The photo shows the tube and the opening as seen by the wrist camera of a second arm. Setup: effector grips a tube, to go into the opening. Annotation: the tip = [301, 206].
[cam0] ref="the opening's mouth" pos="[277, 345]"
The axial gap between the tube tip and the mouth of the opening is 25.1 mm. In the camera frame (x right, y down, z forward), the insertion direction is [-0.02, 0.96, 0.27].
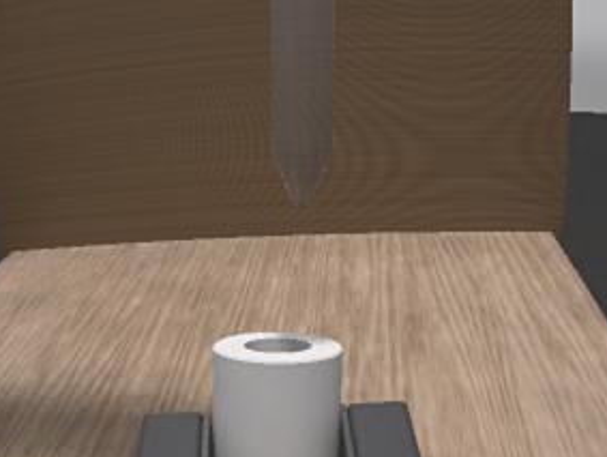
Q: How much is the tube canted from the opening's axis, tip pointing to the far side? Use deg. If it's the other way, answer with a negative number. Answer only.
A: +4
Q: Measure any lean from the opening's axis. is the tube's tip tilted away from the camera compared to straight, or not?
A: yes
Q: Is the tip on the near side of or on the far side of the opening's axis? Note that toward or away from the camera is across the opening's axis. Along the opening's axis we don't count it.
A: Near side
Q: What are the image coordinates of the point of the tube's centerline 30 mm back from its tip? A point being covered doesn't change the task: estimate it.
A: [302, 29]
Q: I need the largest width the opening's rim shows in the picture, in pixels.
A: 68 px
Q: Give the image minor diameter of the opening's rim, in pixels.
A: 15 px
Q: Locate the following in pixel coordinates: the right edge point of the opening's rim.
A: [312, 345]
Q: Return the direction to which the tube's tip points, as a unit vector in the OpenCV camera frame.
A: [0.00, 0.94, 0.33]
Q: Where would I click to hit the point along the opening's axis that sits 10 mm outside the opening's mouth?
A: [278, 290]
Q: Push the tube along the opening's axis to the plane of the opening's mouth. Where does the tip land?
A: [299, 350]
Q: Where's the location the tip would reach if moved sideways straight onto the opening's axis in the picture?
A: [279, 204]
